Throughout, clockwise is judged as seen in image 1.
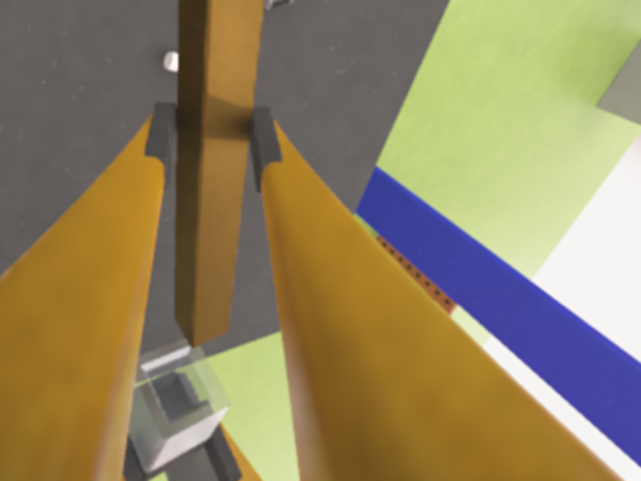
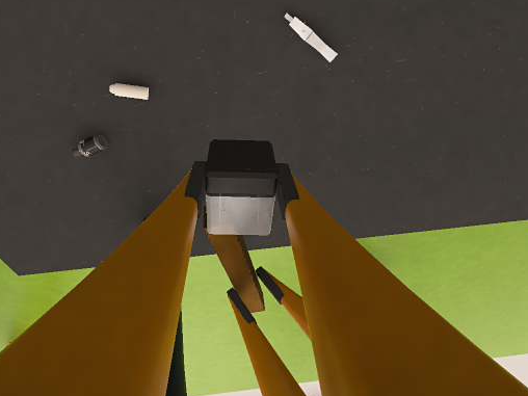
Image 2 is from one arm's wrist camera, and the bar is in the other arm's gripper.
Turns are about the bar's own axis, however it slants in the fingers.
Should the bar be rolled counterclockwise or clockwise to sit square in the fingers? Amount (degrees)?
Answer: Clockwise, 30°
